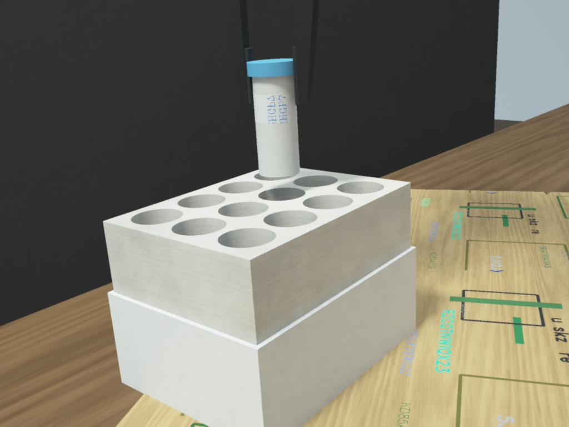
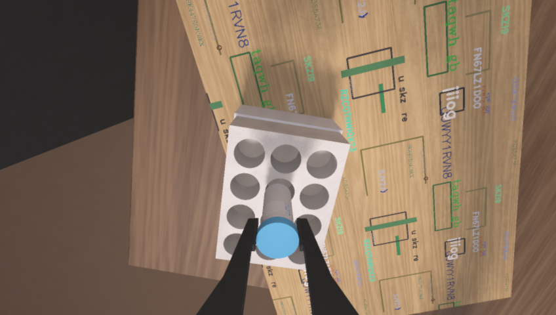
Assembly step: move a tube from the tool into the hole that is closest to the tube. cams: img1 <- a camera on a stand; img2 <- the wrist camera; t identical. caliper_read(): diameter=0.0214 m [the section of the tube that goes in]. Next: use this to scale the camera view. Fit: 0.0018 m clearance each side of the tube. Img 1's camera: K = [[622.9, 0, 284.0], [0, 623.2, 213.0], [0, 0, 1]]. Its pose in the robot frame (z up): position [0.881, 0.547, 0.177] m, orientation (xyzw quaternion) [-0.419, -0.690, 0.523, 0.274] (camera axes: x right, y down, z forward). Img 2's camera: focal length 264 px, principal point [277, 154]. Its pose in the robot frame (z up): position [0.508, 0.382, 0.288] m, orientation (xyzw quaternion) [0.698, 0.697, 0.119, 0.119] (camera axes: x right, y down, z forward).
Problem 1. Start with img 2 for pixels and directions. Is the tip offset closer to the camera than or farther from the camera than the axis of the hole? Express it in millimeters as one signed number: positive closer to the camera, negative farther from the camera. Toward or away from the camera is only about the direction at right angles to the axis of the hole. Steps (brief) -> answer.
Img 2: tip at [277, 194], hole at [279, 191]
Img 1: tip at [279, 174], hole at [281, 194]
Let g be the gap along the axis, d the offset away from img 2's camera, and s the offset to the right in img 2
s ≈ -1.9 mm
In img 2 it looks 2.4 mm out along the axis: 0.46 g + 0.89 d + 0.01 s = 2.4
In img 1 it looks 10.5 mm out along the axis: 0.96 g - 0.23 d - 0.14 s = 10.5
Solving: g = 10.1 mm, d = -2.5 mm
So: 2.5
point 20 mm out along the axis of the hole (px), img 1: [279, 156]
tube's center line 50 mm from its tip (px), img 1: [273, 77]
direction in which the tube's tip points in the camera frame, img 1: [0.06, 0.95, 0.30]
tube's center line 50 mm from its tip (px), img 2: [277, 232]
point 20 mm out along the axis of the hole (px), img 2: [280, 203]
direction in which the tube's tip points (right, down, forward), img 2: [0.00, -0.33, 0.94]
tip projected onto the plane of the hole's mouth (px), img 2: [277, 189]
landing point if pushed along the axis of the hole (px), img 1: [280, 192]

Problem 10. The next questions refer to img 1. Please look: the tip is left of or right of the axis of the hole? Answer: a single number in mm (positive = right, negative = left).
-0.4
